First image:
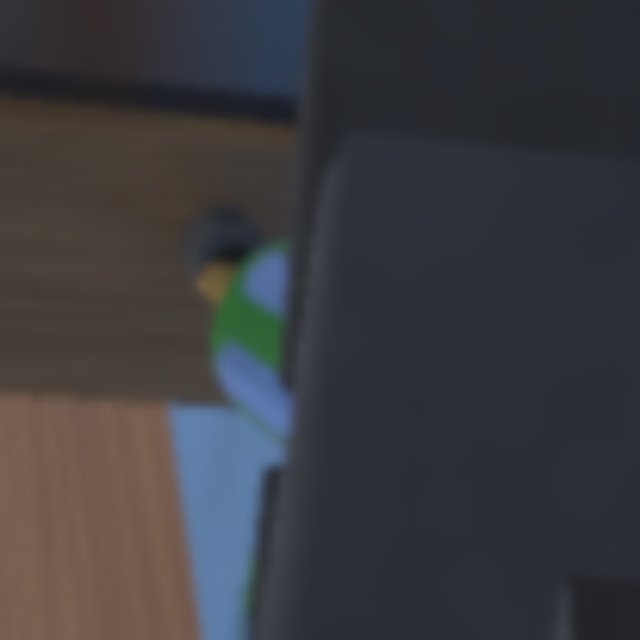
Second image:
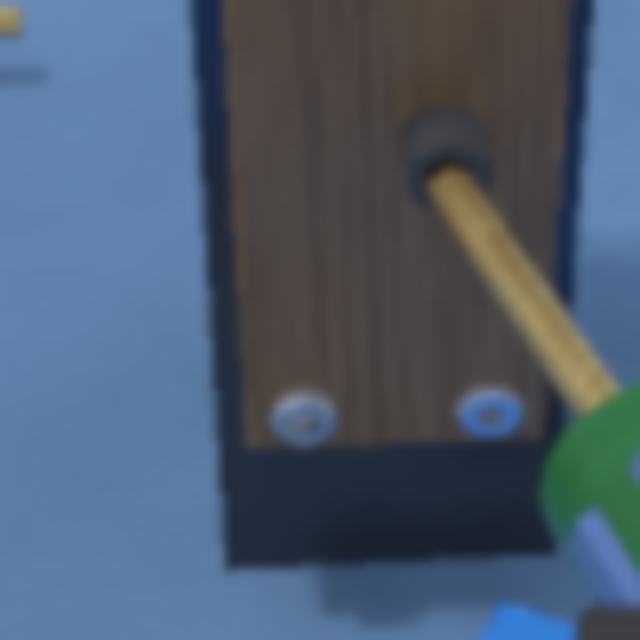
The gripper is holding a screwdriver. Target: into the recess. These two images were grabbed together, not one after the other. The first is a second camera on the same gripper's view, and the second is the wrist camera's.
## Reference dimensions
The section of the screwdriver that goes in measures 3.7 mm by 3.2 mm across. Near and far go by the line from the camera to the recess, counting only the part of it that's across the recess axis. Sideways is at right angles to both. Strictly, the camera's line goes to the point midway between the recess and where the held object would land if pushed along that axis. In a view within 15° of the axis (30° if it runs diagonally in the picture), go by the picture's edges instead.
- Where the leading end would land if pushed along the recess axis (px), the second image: [444, 158]
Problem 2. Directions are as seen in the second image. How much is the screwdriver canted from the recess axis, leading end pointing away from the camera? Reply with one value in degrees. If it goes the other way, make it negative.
4
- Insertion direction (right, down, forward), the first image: [-0.26, -0.27, 0.93]
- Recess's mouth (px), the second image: [448, 179]
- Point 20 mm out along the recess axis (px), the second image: [466, 339]
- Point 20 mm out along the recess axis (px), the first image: [287, 353]
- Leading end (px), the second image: [448, 186]
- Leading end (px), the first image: [217, 280]
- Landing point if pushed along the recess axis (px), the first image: [208, 265]
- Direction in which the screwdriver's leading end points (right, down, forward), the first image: [-0.20, 0.02, 0.98]
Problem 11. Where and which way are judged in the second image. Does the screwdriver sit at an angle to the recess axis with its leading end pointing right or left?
Left
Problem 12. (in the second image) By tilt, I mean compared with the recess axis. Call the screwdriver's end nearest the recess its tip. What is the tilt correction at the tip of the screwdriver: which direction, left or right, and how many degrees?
Right, 17°
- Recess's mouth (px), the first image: [231, 263]
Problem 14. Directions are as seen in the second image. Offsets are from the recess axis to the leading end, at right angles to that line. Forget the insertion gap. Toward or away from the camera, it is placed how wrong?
Too much toward the camera
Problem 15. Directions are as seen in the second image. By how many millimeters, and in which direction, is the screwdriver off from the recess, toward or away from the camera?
2.3 mm toward the camera
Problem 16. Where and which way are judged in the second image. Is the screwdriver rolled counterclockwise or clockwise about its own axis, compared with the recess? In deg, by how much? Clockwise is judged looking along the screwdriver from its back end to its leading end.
Hard to tell from this view: somewhere between 22° clockwise and 17° counterclockwise. A closer look or another angle would help.
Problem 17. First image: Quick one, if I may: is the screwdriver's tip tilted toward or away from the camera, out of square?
Away
